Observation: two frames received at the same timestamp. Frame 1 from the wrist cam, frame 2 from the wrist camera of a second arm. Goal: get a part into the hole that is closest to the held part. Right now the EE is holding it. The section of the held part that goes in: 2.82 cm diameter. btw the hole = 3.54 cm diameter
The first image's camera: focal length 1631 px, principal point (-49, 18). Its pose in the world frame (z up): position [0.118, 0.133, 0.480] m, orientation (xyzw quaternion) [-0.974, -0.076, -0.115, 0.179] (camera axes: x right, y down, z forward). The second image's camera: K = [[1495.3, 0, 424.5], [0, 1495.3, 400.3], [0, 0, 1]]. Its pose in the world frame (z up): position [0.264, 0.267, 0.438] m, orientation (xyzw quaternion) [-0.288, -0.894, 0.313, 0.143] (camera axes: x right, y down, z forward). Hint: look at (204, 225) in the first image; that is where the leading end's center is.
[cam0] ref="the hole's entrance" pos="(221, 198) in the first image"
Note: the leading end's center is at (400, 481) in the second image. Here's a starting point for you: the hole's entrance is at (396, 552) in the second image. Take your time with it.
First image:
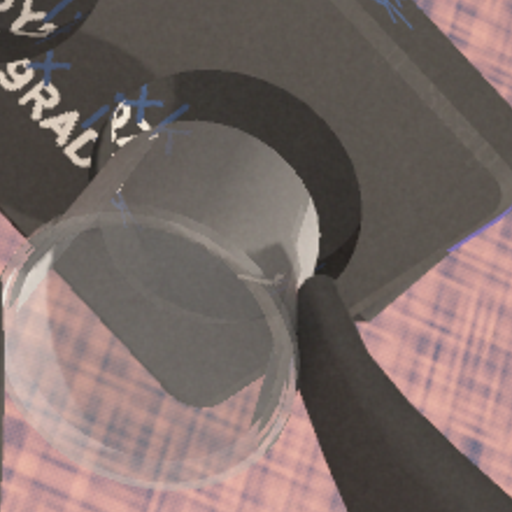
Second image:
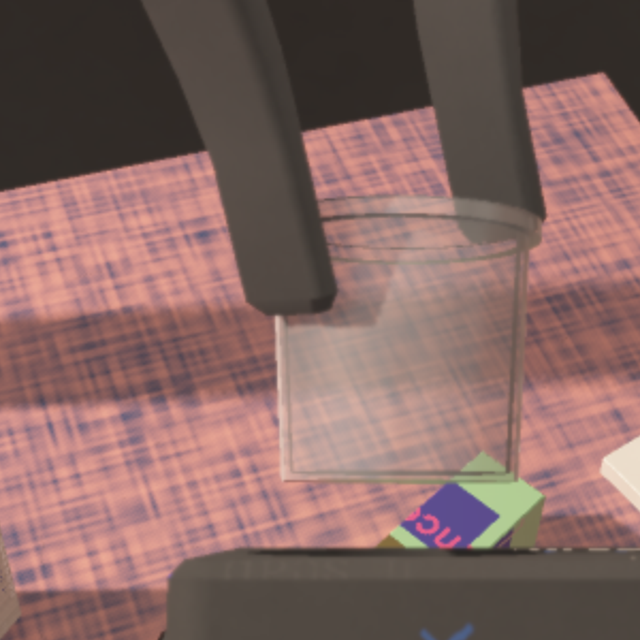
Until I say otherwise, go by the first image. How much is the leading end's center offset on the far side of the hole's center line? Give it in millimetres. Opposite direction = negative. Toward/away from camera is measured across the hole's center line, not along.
-0.1

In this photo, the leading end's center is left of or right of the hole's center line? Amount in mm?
0.3 mm left

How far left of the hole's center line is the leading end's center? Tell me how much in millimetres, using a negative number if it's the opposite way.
0.3
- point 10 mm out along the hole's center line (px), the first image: (203, 233)
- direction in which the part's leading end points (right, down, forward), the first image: [0.37, -0.34, 0.87]
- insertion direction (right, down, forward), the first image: [0.36, -0.34, 0.87]
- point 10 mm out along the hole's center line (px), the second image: (397, 467)
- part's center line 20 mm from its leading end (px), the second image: (400, 314)
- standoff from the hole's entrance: 8.4 mm
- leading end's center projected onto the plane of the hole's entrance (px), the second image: (399, 552)
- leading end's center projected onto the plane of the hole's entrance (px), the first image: (219, 196)
